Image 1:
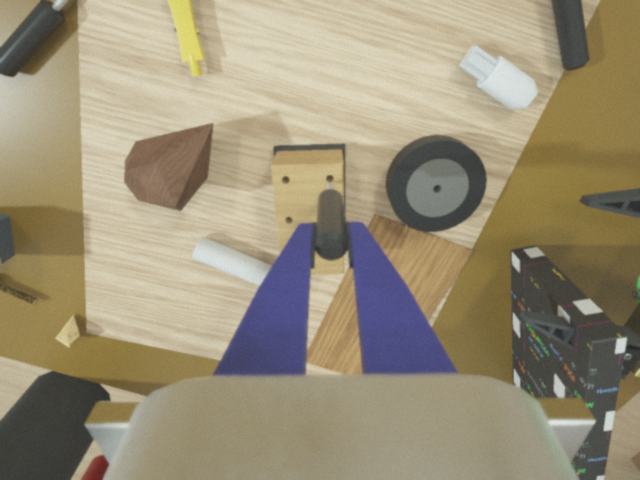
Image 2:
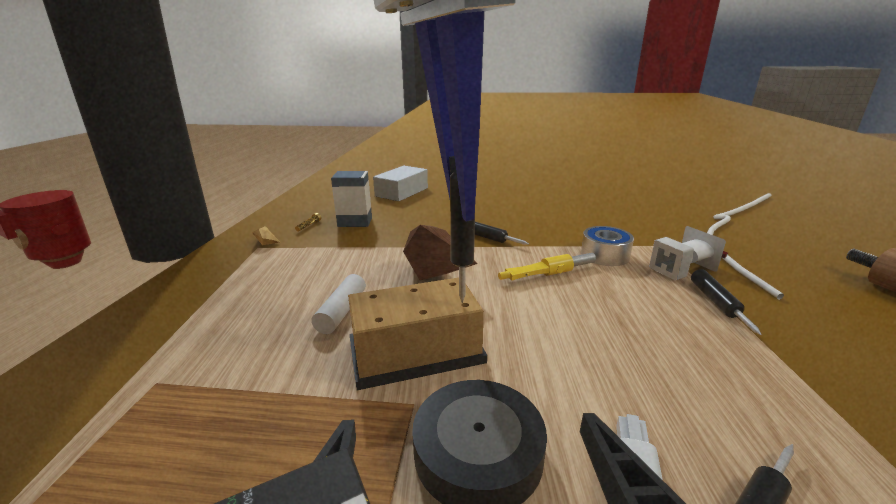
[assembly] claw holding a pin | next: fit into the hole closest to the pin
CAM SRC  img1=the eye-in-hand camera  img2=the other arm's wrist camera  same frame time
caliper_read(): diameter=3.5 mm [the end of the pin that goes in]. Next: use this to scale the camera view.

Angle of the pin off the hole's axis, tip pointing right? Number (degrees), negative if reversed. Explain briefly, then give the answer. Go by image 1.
Tip at [330, 182]
50 mm back along its center line: [330, 221]
If it were straight, that would be at [330, 221]
The difference has a component of 0.0 px left
At about 2.34 px/mm, that's 0.0 / 2.34 = 0.0 mm
Its tail end leans asin(0.0 / 50) = 0° that way
So: 0
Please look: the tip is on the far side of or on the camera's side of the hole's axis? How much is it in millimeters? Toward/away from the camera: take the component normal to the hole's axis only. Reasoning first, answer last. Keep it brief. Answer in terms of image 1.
Image 1: tip at [330, 182], hole at [329, 178]
Image 2: tip at [462, 303], hole at [465, 305]
Let g be the gap along the axis, d the offset away from image 1's camera, and s the offset to the right in image 1
s ≈ 0.0 mm
In image 1 it looks 2.2 mm out along the axis: 0.31 g + 0.95 d = 2.2
In image 2 it looks 1.0 mm out along the axis: 0.84 g - 0.17 d - 0.52 s = 1.0
Solving: g = 1.6 mm, d = 1.8 mm
So: Far side, 1.8 mm
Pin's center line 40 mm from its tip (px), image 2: [462, 237]
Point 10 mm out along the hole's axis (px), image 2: [465, 289]
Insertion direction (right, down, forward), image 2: [0.01, 0.90, 0.43]
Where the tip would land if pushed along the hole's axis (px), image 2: [462, 305]
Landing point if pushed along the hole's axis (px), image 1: [330, 181]
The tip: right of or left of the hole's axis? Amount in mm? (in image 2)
Left, 1.7 mm
